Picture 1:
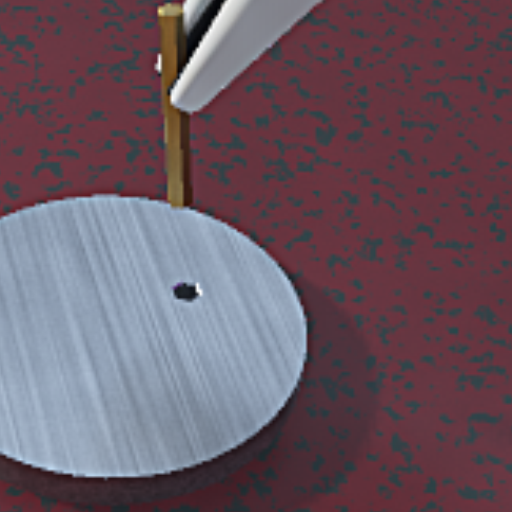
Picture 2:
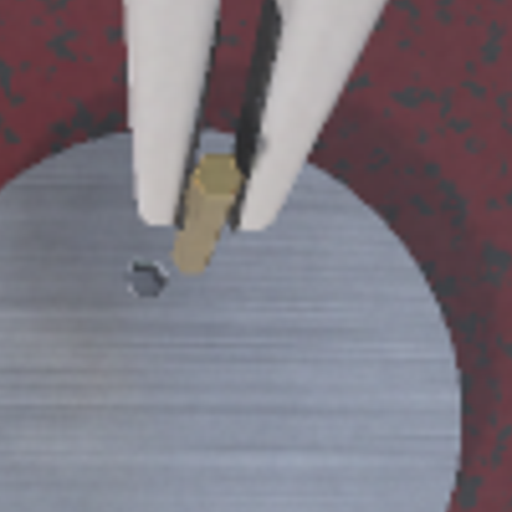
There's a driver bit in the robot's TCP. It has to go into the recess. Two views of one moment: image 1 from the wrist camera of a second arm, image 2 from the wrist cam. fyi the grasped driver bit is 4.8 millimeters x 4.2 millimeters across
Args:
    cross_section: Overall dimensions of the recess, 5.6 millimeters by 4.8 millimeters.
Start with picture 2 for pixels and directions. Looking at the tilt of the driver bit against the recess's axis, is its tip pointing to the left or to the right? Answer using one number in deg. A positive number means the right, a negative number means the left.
+7
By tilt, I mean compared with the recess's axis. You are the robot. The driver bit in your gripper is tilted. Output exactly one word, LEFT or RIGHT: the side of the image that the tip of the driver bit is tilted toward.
RIGHT
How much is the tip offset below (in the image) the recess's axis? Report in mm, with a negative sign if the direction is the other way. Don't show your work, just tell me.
+3
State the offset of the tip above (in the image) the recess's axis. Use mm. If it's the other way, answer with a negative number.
-3
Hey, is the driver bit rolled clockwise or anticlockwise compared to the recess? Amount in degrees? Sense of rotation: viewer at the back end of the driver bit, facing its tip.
Hard to tell from this view: somewhere between 30° clockwise and 4° anticlockwise. I'd look again from closer, or from another side.
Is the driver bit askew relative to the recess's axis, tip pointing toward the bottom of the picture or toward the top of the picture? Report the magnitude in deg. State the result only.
4° up
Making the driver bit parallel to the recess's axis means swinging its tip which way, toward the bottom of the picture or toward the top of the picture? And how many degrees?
4° down
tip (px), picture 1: (180, 203)
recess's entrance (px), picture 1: (186, 291)
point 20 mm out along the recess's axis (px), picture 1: (192, 216)
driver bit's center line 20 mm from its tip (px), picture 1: (176, 112)
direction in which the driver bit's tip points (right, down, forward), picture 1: [0.01, 0.80, 0.59]
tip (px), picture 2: (191, 256)
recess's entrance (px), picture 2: (146, 279)
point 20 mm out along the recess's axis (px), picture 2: (171, 242)
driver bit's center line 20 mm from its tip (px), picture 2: (202, 221)
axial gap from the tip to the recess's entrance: 25 mm
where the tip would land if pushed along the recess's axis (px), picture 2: (157, 301)
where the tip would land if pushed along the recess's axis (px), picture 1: (173, 298)
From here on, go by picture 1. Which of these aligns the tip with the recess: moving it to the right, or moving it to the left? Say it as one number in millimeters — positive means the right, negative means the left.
+2
